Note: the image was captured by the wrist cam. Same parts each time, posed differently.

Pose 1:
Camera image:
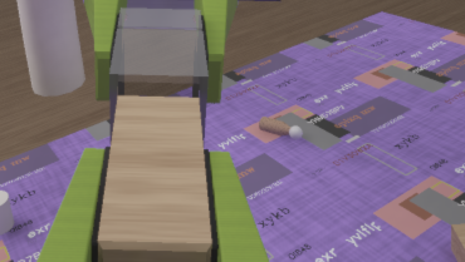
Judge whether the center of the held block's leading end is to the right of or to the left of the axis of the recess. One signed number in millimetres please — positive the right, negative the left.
0.0
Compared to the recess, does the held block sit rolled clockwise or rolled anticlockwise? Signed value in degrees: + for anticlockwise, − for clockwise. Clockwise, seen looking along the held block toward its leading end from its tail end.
0.0
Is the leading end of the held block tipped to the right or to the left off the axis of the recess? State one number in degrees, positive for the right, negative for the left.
0.0
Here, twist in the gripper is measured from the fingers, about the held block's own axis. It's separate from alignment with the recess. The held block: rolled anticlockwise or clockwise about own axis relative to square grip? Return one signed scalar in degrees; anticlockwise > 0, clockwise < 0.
0.0

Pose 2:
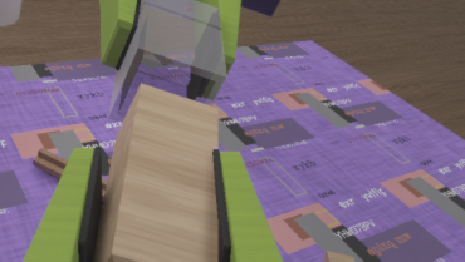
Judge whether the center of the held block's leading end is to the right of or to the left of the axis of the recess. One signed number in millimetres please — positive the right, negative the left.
0.2
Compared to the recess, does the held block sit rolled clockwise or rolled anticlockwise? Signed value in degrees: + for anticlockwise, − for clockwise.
0.5
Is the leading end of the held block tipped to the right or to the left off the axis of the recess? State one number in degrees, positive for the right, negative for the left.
3.0
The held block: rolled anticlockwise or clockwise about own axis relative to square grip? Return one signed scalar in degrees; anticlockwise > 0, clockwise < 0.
-18.5
